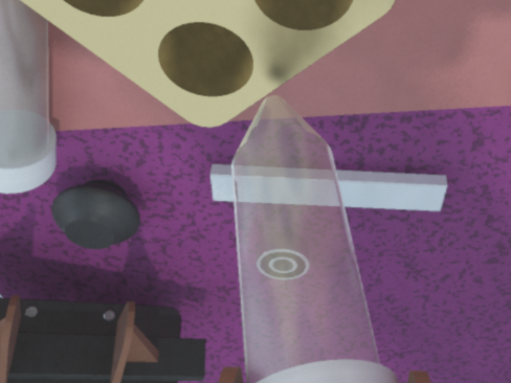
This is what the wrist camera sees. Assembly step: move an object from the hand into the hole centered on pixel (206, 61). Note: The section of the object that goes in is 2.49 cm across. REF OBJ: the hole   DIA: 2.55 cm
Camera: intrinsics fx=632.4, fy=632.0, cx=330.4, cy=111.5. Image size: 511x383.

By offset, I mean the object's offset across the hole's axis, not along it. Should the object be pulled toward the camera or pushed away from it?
pulled

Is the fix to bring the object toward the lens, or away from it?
Toward the lens, 5.1 mm.

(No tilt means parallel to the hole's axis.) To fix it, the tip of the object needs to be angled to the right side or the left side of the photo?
It needs to be angled to the right side.

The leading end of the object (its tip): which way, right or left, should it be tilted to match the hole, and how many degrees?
Right, 10°

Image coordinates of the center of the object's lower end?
[273, 103]

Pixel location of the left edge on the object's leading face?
[262, 103]

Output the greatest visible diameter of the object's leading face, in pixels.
23 px

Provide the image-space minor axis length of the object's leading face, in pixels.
17 px

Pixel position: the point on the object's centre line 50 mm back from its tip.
[296, 260]

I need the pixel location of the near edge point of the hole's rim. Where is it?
[211, 23]

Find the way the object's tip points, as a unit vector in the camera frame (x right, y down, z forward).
[-0.16, -0.68, 0.72]

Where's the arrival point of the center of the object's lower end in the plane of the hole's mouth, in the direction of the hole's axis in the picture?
[275, 88]

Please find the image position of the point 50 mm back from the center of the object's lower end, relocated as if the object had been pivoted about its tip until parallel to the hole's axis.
[254, 261]
